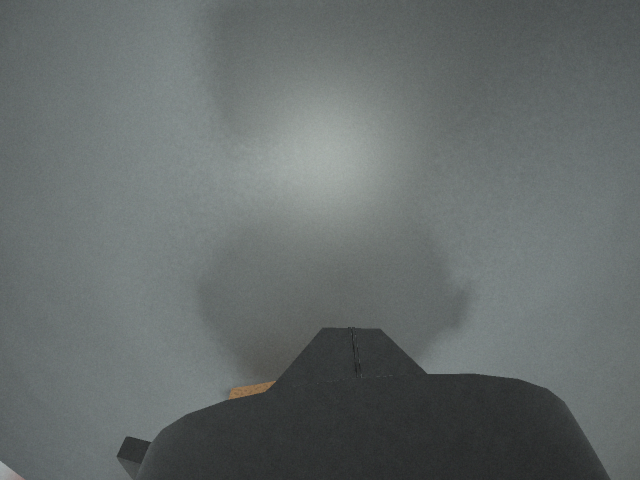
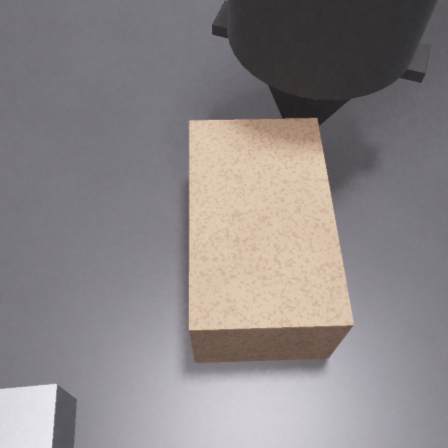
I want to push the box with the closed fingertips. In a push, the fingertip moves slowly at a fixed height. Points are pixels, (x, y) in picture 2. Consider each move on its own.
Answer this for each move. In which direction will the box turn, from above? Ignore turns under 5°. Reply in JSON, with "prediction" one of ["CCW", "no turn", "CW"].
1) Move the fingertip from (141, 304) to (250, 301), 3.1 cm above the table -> {"prediction": "CCW"}
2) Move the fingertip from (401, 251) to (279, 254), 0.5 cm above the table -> {"prediction": "no turn"}
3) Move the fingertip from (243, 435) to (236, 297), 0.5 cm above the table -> {"prediction": "CW"}
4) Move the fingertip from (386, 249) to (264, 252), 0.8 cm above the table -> {"prediction": "no turn"}
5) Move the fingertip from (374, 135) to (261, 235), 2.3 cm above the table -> {"prediction": "CCW"}
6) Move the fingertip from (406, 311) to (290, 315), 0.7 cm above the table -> {"prediction": "CW"}
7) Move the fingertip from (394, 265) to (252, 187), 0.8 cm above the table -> {"prediction": "CCW"}
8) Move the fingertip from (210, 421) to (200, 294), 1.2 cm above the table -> {"prediction": "CW"}
